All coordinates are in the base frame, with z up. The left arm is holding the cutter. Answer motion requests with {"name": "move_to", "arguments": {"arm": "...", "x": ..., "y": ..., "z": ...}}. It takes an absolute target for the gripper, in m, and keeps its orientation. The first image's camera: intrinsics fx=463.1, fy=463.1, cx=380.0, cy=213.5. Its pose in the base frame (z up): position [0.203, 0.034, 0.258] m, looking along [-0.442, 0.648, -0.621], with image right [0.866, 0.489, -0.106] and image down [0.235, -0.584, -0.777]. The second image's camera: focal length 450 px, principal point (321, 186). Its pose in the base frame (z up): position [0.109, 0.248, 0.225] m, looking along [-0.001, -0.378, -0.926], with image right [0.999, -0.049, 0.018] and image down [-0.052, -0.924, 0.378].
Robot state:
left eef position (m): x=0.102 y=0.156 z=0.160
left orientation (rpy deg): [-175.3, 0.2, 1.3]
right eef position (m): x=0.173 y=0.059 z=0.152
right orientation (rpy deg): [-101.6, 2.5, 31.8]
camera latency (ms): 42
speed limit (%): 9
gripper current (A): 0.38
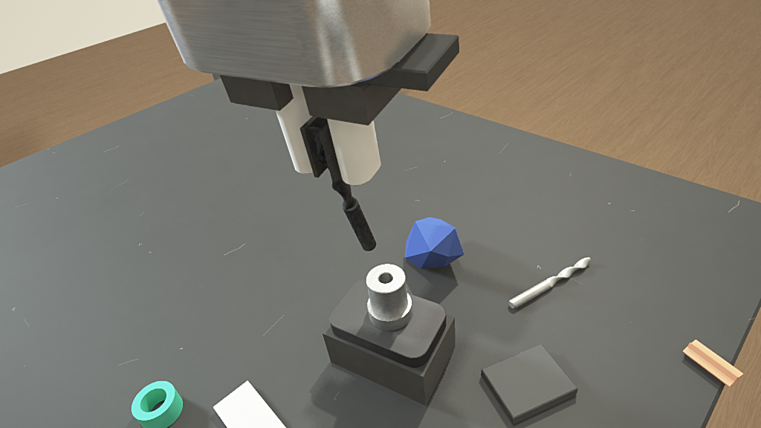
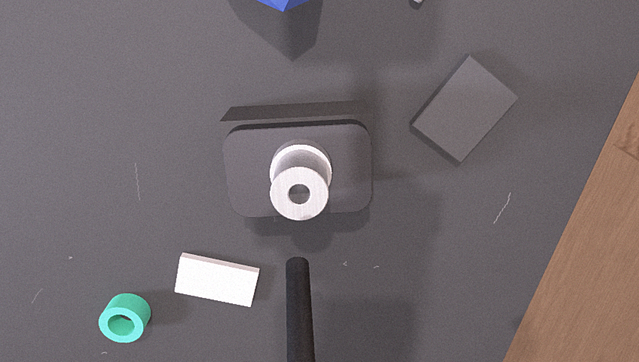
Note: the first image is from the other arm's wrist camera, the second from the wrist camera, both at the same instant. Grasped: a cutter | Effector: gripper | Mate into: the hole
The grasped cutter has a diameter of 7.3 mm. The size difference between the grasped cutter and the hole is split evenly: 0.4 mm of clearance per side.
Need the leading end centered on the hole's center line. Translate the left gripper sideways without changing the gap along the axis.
{"name": "move_to", "arguments": {"arm": "left", "x": 0.102, "y": 0.165, "z": 0.160}}
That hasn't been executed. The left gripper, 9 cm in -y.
{"name": "move_to", "arguments": {"arm": "left", "x": 0.102, "y": 0.066, "z": 0.160}}
